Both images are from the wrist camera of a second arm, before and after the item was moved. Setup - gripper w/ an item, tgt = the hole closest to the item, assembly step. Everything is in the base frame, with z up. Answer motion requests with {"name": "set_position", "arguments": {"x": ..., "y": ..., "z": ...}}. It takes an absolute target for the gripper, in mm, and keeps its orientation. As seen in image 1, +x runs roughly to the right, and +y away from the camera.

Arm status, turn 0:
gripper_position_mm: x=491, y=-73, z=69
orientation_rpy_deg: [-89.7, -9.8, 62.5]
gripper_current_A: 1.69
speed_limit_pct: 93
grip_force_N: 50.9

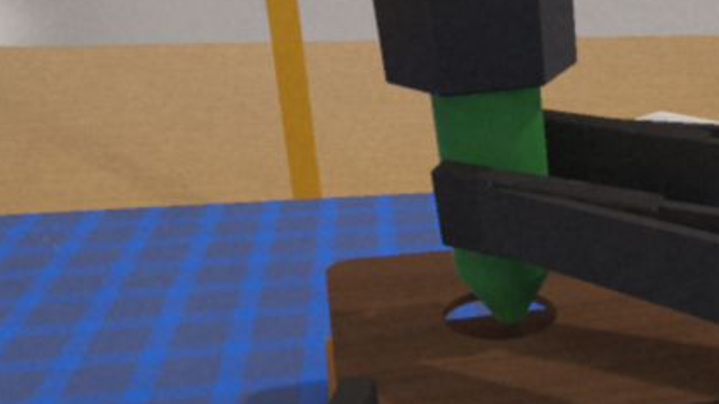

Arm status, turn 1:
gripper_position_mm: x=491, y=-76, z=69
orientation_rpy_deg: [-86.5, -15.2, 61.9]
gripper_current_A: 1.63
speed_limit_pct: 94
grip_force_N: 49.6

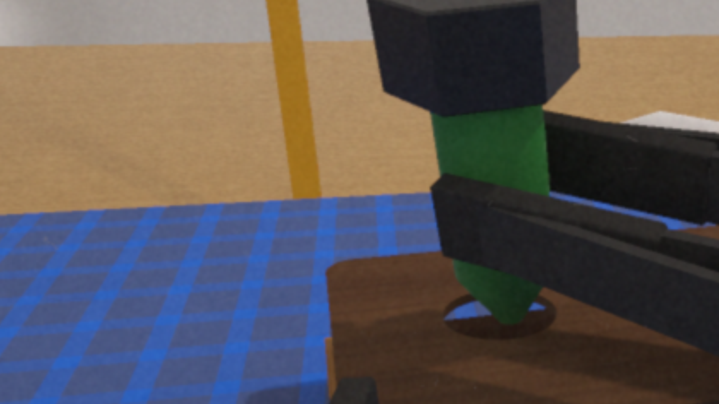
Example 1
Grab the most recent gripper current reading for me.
1.63 A
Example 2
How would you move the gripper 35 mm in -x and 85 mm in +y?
{"name": "set_position", "arguments": {"x": 456, "y": 9, "z": 69}}
